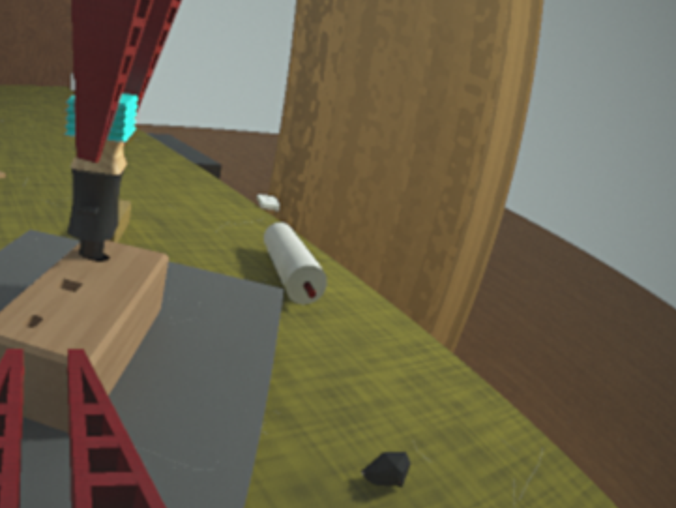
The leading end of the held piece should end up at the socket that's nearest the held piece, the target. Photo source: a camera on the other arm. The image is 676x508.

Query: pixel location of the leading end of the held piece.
(91, 254)
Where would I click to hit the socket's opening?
(97, 256)
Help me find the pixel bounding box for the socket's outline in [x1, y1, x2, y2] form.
[84, 251, 110, 262]
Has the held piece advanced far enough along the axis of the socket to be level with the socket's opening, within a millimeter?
Yes
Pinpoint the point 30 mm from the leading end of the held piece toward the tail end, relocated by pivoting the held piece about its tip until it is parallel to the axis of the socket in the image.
(97, 187)
